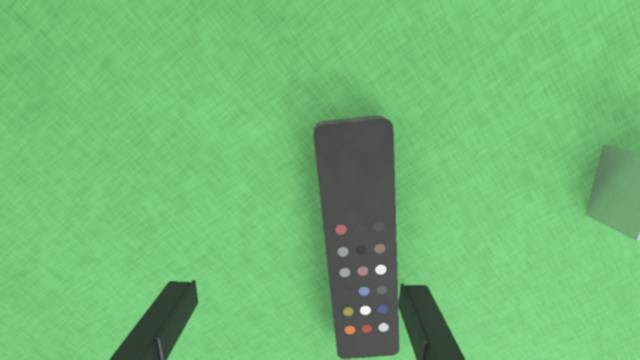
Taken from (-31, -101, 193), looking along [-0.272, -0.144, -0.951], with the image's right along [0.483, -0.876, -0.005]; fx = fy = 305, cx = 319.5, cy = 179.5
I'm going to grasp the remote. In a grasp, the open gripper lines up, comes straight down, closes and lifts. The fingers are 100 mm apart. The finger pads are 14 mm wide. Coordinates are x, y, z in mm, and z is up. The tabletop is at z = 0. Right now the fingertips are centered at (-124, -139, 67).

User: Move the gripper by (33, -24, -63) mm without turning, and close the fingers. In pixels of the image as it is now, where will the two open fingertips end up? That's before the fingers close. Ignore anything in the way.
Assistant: (285, 208) and (434, 211)

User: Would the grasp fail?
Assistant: No.

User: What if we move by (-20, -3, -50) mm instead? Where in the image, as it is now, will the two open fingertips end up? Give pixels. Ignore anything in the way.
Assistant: (219, 266) and (368, 268)

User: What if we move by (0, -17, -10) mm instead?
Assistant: (234, 291) and (420, 294)
